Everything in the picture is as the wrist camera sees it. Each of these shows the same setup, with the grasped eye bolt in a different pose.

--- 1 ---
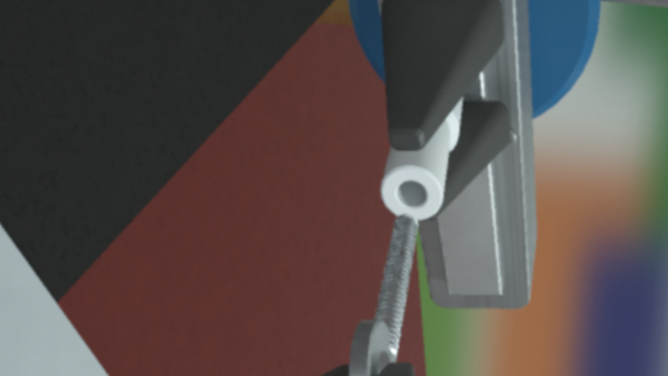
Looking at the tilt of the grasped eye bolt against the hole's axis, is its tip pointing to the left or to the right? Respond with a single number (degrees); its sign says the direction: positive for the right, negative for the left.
0

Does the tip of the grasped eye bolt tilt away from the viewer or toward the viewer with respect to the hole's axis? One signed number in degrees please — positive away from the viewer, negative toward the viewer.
0

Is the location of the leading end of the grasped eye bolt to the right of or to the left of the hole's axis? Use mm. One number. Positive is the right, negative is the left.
0.0

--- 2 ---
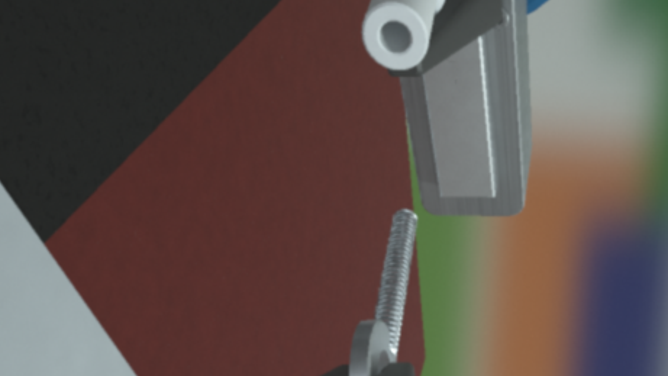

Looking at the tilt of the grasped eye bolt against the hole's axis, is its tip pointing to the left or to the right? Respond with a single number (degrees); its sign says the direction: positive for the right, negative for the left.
0

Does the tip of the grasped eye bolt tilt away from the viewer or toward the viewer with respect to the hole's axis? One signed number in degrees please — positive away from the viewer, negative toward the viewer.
0

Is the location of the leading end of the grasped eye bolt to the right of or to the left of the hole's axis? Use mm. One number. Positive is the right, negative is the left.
+7.6

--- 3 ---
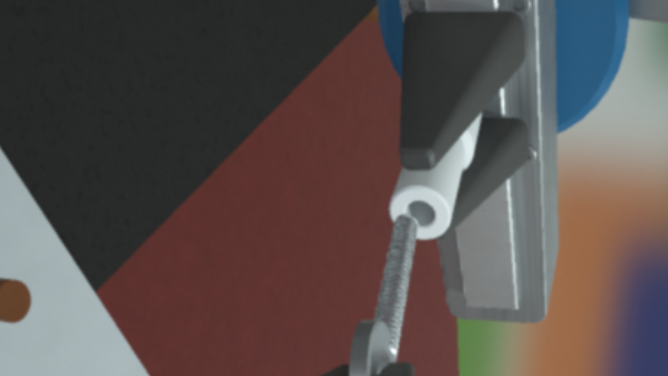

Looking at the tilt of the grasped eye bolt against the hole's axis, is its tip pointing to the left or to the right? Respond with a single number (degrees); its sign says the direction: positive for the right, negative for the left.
-4

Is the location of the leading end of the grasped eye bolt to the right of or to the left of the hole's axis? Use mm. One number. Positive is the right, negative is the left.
-1.7

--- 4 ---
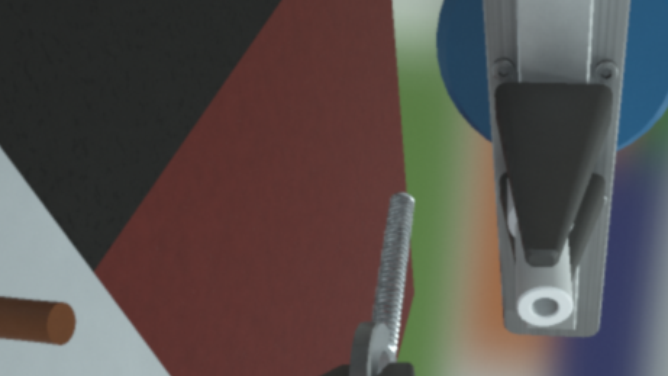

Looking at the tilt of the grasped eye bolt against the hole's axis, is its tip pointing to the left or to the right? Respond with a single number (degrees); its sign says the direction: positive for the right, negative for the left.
0

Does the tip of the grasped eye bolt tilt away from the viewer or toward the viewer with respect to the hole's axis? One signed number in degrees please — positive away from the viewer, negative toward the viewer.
0

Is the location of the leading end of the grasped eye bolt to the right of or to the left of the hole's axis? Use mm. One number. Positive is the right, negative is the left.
-25.1

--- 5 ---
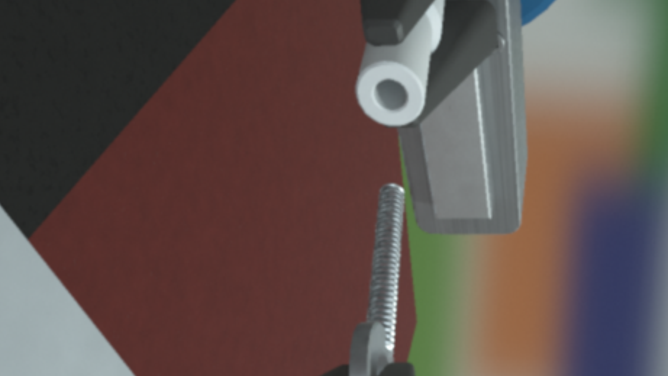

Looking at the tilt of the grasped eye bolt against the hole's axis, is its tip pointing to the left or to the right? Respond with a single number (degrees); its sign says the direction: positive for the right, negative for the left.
-3

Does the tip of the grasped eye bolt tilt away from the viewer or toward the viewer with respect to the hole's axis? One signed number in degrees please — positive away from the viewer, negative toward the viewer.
-5

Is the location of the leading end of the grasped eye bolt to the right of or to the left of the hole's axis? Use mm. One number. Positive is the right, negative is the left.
+2.7
